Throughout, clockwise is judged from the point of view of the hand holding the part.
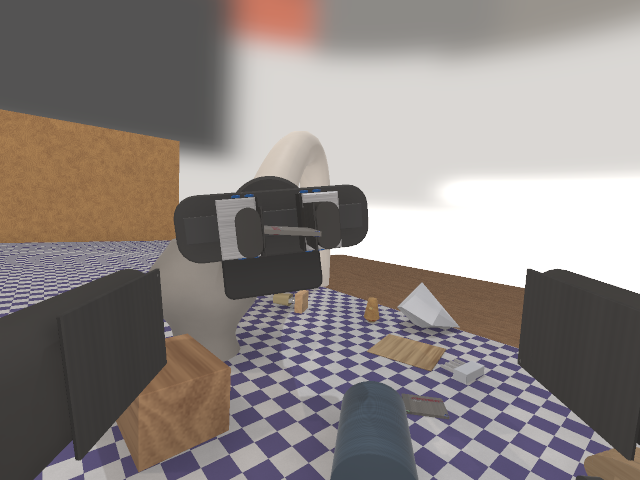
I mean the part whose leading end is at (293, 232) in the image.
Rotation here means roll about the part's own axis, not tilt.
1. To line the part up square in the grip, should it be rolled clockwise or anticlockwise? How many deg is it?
Clockwise, 8 deg

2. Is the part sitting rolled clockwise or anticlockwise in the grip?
Anticlockwise
